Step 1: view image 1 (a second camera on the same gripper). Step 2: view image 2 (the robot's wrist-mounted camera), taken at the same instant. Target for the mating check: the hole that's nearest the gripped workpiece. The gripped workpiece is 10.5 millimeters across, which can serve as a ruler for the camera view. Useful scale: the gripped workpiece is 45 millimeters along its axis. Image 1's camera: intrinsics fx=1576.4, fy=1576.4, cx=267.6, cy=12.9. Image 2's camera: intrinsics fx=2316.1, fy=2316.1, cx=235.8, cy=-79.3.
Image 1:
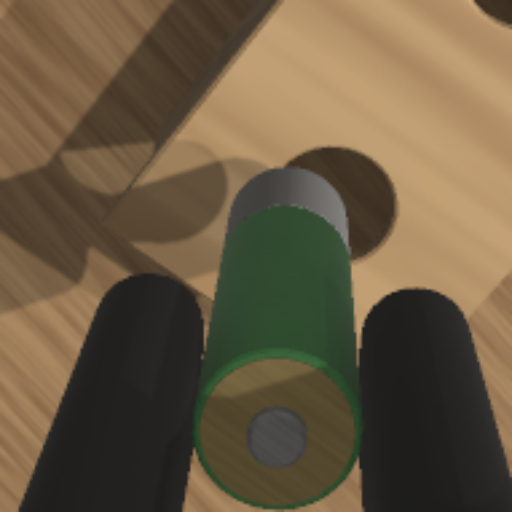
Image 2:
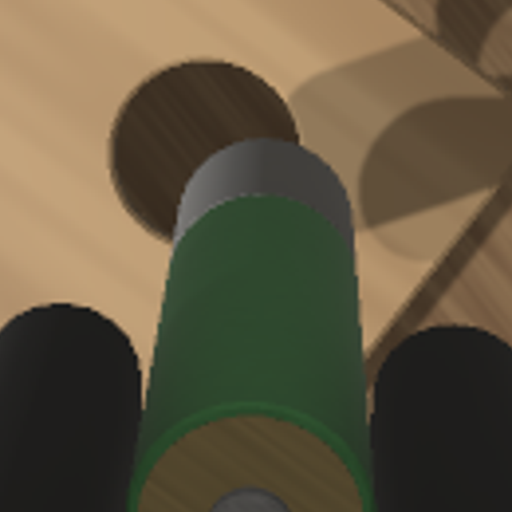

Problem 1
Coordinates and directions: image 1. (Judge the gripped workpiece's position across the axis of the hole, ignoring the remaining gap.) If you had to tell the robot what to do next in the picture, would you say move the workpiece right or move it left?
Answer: I'd say move it right.
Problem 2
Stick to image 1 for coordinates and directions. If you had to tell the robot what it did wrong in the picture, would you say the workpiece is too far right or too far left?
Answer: I'd say it's too far left.
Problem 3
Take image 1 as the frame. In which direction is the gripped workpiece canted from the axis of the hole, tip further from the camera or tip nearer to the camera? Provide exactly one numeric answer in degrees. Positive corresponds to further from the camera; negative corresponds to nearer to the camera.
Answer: 7.6
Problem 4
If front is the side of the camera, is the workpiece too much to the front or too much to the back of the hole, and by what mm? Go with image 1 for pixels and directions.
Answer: Too much to the front, 3 mm.
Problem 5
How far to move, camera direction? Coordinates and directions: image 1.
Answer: 3 mm away from the camera.
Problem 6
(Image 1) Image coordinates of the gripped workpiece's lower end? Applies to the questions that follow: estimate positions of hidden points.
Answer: (287, 223)
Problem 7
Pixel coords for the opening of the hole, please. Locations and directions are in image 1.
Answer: (330, 207)
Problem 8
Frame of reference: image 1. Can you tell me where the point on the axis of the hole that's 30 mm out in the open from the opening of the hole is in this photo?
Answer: (334, 367)
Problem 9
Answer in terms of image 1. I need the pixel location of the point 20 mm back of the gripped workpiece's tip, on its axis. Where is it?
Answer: (283, 299)
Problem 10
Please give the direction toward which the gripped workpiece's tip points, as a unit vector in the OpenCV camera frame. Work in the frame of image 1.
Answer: [0.03, -0.16, 0.99]
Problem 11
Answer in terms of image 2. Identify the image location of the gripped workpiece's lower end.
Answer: (265, 221)
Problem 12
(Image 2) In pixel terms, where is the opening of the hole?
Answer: (206, 154)
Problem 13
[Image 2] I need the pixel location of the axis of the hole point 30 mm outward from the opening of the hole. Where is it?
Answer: (184, 228)
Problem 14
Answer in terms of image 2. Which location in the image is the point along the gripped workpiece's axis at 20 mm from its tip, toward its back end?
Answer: (260, 332)
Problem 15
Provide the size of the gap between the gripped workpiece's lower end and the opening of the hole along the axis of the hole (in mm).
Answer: 10
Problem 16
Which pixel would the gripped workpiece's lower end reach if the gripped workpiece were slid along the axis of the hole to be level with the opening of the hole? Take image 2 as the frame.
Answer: (267, 198)
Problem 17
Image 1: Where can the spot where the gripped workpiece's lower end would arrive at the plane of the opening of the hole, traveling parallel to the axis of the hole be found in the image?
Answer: (289, 180)
